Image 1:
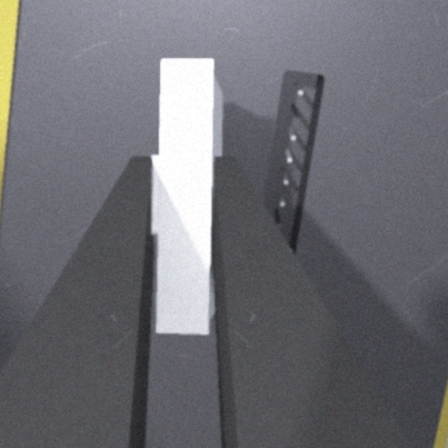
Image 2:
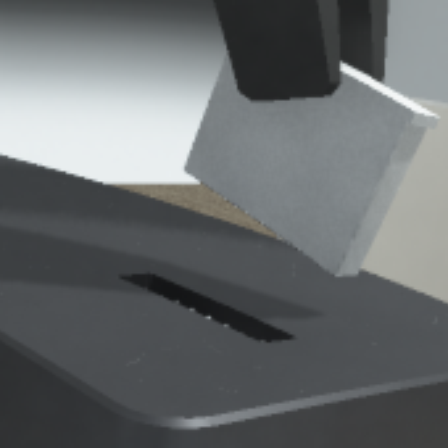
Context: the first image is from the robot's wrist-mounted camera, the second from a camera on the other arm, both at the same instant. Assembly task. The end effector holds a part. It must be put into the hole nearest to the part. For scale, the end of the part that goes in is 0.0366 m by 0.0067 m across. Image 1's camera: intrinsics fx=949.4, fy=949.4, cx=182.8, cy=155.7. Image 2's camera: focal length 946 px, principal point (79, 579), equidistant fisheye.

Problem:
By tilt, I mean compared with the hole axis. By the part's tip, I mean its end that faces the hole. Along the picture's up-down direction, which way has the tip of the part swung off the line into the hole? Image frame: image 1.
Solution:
Downward
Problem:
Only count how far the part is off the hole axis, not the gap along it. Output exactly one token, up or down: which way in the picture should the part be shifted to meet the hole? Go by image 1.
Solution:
up
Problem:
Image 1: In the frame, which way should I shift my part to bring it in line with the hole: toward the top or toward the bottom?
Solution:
top
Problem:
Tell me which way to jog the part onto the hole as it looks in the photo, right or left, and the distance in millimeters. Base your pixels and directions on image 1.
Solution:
Right, 15.5 millimeters
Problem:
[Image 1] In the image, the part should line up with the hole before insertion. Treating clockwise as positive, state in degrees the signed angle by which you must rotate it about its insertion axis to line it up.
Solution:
+8°
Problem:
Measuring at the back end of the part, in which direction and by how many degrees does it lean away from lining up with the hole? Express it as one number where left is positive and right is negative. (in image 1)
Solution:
+3°
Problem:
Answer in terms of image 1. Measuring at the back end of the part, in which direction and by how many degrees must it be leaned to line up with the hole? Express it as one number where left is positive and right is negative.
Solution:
-3°
